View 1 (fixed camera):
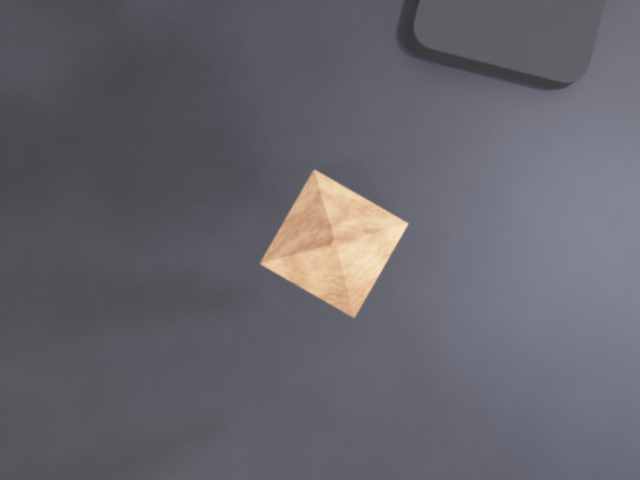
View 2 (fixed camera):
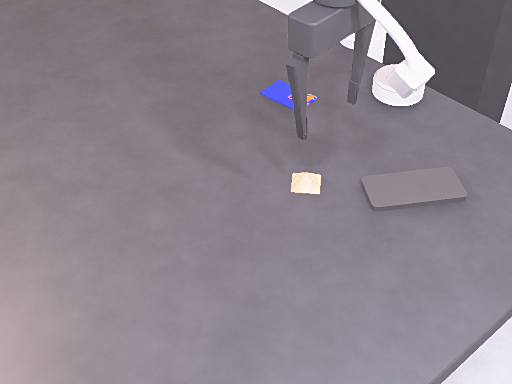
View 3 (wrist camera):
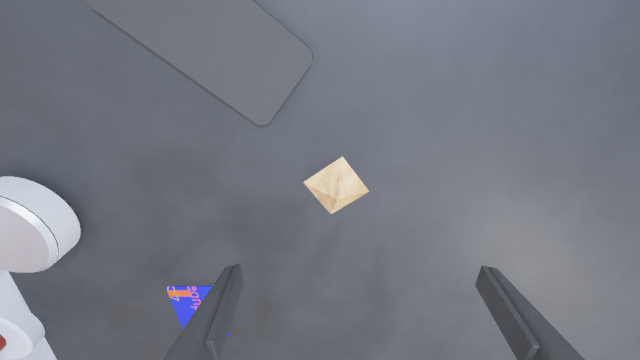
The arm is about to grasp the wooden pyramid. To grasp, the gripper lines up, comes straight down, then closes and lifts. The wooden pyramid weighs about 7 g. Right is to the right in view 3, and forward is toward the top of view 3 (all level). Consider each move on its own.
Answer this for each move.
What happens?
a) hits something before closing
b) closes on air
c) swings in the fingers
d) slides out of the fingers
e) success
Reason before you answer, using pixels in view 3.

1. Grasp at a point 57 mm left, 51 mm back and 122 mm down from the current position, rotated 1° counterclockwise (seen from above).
Open fingertips: (220, 209) and (331, 208)
Their height above the table: 9 mm
Way in: a finger hits the wooden pyramid at (334, 205).
Answer: a

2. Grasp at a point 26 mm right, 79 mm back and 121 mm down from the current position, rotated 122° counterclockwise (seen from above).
Open fingertips: (342, 198) and (392, 270)
Their height above the table: 11 mm
Way in: a finger hits the wooden pyramid at (336, 200).
Answer: a
